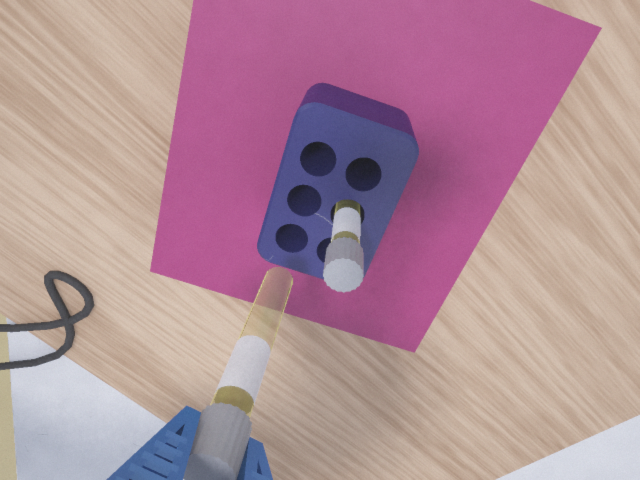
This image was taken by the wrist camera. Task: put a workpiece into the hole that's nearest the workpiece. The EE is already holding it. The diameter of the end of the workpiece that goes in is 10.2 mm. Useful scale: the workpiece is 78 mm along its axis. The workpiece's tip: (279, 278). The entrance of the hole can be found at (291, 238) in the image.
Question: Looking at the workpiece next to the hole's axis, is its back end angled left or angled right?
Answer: Left
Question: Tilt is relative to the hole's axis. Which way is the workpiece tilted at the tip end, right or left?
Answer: Right
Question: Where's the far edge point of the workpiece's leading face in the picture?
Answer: (276, 288)
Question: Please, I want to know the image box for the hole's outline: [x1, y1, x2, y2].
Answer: [275, 223, 308, 252]
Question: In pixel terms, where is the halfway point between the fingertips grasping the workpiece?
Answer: (220, 431)
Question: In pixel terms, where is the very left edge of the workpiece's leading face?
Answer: (267, 274)
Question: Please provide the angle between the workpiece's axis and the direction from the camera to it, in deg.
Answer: 34°
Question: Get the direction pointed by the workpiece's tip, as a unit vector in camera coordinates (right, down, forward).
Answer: [0.12, -0.47, 0.87]
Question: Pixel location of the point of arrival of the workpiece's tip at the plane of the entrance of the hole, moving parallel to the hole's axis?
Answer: (290, 240)
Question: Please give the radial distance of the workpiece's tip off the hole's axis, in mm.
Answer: 0.9 mm
